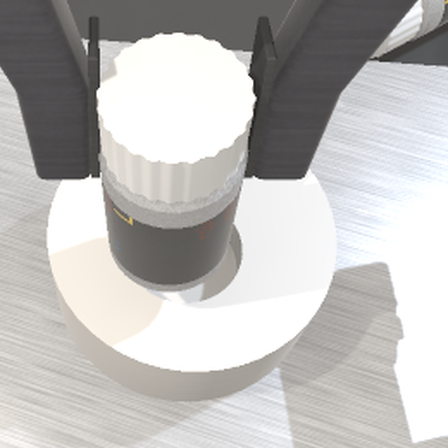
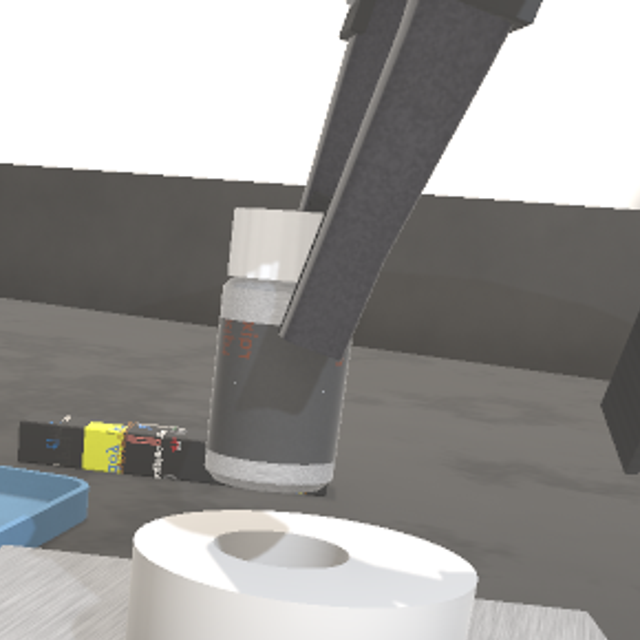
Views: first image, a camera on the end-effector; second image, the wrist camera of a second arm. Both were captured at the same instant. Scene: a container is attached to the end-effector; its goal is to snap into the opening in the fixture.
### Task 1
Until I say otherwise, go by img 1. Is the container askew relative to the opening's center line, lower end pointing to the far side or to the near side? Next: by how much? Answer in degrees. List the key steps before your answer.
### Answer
Lower end at (168, 240)
50 mm back along its center line: (175, 99)
If it were straight, that would be at (185, 98)
The difference has a component of 1.4 px to the near side
At about 5.37 px/mm, that's 1.4 / 5.37 = 0.3 mm
Its top leans asin(0.3 / 50) = 0° that way
Answer: 0 degrees

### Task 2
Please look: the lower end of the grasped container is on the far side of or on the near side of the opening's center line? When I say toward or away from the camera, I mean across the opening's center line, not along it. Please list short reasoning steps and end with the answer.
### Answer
Img 1: lower end at (168, 240), opening at (183, 248)
Img 2: lower end at (267, 481), opening at (281, 548)
Let g be the gap along the axis, d the offset away from img 1's camera, and s the offset to the right in img 1
s ≈ -3.7 mm
In img 1 it looks 1.1 mm out along the axis: 0.43 g + 0.9 d + 0.02 s = 1.1
In img 2 it looks 13.0 mm out along the axis: 0.97 g - 0.01 d - 0.25 s = 13.0
Solving: g = 12.4 mm, d = -4.6 mm
Answer: Near side

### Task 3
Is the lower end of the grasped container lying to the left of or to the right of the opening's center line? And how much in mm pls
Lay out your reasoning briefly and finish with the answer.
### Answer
Lower end at (168, 240), opening at (183, 248)
Gap along the axis ≈ 12.4 mm
Pushed straight in, it lands at (165, 264)
Its miss has a component of 15.7 px left
Scale that way ≈ 4.31 px/mm
Offset = 15.7 / 4.31 = 3.6 mm
Answer: 3.6 mm left

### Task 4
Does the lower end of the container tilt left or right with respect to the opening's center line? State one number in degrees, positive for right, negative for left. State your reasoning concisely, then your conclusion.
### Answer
Lower end at (168, 240)
50 mm back along its center line: (175, 99)
If it were straight, that would be at (185, 98)
The difference has a component of 9.9 px left
At about 6.47 px/mm, that's 9.9 / 6.47 = 1.5 mm
Its top leans asin(1.5 / 50) = 2° that way, so its lower end points right
Answer: +2
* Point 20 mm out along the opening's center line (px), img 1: (190, 207)
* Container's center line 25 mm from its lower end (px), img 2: (282, 354)
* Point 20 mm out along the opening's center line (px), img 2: (294, 450)
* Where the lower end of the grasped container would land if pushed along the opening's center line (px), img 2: (259, 541)

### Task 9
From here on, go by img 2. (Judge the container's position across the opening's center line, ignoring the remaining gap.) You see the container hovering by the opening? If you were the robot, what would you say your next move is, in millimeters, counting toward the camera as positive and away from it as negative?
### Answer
+3.8 mm
